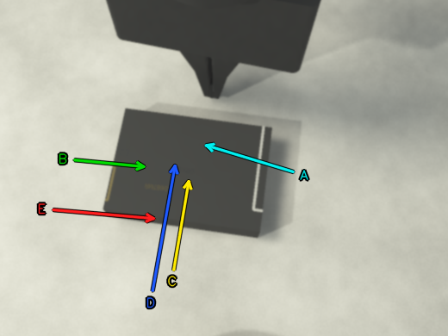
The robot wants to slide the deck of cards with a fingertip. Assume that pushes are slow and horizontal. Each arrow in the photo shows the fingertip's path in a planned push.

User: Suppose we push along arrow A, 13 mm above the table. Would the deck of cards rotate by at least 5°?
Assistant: Yes.
